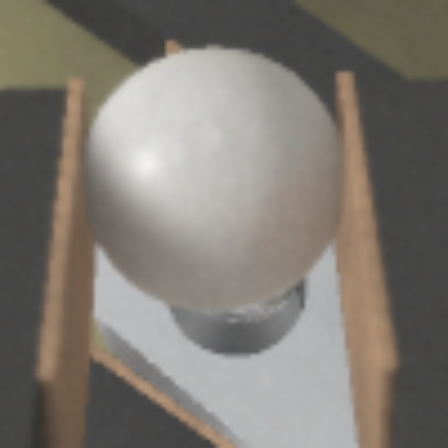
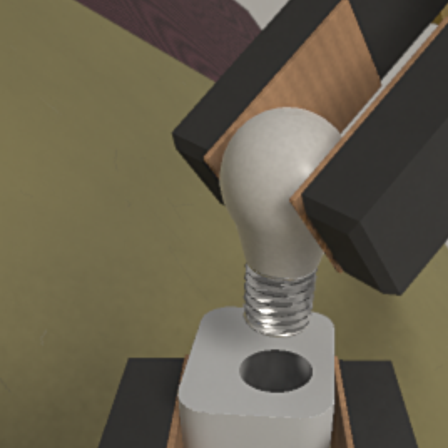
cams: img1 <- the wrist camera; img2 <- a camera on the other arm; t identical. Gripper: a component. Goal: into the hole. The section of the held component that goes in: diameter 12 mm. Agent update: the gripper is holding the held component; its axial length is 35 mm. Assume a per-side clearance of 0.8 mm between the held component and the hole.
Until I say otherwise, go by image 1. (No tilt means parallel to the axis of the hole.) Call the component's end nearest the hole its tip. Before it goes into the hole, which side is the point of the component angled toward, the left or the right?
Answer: It's angled toward the right.

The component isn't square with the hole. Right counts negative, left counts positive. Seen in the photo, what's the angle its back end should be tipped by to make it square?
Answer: -4.9°

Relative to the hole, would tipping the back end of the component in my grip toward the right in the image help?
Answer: Yes
